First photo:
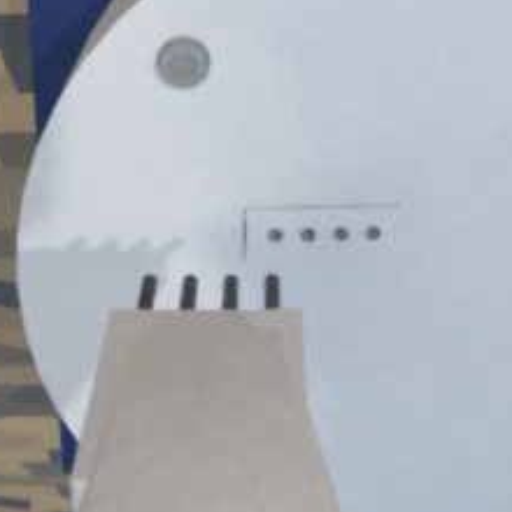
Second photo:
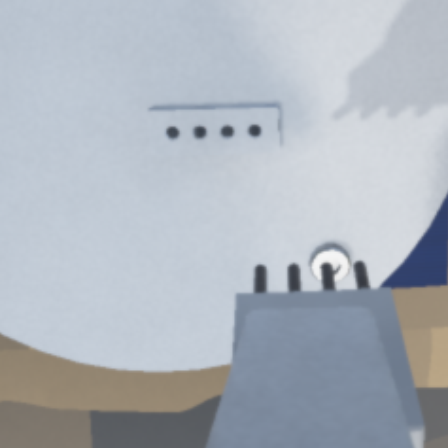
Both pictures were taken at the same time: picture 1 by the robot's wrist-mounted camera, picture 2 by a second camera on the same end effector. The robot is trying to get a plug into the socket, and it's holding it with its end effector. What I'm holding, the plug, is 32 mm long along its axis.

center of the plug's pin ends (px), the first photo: [210, 281]
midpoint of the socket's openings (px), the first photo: [324, 235]
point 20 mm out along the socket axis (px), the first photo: [335, 327]
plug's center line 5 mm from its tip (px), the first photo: [208, 308]
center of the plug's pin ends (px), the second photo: [310, 268]
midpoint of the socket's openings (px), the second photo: [213, 132]
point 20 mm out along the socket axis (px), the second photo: [203, 193]
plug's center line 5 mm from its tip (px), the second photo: [312, 290]
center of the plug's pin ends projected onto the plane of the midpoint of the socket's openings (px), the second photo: [302, 182]
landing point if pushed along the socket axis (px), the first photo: [219, 175]
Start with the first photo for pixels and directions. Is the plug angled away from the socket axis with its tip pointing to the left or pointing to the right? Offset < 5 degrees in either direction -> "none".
none
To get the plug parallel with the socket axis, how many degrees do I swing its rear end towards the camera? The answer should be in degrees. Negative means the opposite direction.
0
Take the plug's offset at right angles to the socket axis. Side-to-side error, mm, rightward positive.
-10.9 mm
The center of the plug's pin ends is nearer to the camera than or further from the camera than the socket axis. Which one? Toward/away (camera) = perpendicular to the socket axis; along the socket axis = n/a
nearer
